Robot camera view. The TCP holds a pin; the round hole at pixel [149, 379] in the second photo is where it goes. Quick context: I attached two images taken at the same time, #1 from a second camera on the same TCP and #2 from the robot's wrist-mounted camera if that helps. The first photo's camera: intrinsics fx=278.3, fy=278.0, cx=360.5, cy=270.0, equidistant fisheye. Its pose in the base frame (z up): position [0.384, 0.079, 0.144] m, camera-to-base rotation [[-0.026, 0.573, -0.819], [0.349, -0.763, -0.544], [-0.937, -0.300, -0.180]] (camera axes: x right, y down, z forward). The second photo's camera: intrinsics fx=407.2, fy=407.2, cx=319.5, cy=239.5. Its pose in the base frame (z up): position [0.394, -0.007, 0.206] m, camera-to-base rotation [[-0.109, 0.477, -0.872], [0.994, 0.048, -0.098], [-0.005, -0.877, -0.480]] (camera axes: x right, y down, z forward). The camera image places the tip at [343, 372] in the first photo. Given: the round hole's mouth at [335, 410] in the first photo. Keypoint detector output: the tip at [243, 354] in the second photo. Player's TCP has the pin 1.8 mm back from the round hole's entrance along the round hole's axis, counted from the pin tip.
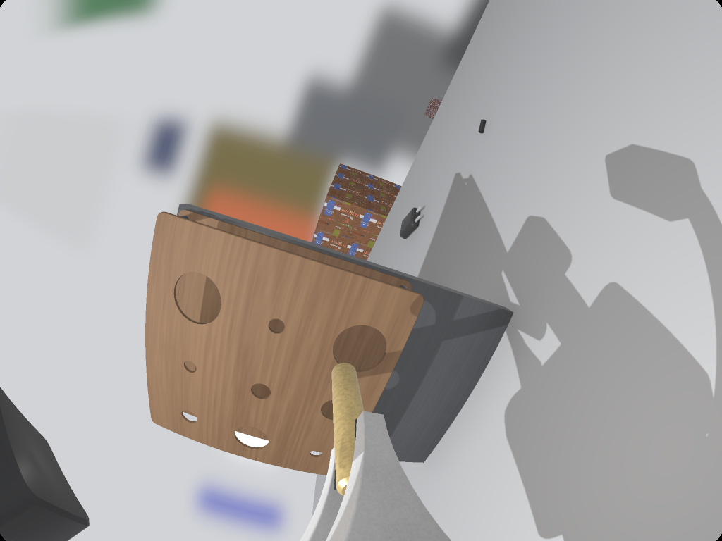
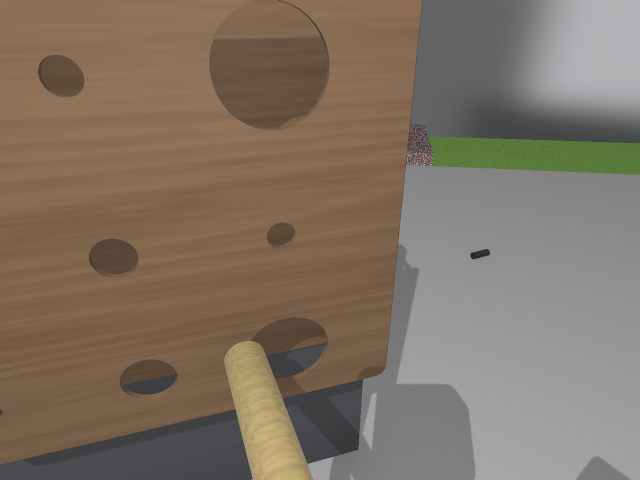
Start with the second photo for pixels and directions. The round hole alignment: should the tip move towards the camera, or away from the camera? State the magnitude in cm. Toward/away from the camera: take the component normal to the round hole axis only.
Away, 0.77 cm

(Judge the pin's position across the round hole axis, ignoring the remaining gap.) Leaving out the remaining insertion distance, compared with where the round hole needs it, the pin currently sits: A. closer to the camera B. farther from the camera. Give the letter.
A

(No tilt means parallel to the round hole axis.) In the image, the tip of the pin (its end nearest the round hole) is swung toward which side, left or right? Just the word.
left

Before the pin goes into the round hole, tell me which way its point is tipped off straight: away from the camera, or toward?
Away
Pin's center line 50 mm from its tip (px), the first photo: [351, 433]
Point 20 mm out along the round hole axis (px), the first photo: [336, 434]
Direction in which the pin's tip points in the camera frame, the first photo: [-0.11, -0.15, 0.98]
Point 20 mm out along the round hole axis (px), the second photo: [143, 434]
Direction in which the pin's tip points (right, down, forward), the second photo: [-0.36, -0.42, 0.83]
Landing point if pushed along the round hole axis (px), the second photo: [242, 350]
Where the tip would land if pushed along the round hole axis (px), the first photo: [343, 370]

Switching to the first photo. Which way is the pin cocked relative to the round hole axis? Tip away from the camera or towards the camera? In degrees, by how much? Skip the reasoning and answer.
Away, 5°

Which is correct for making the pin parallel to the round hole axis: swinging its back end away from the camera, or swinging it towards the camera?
Away
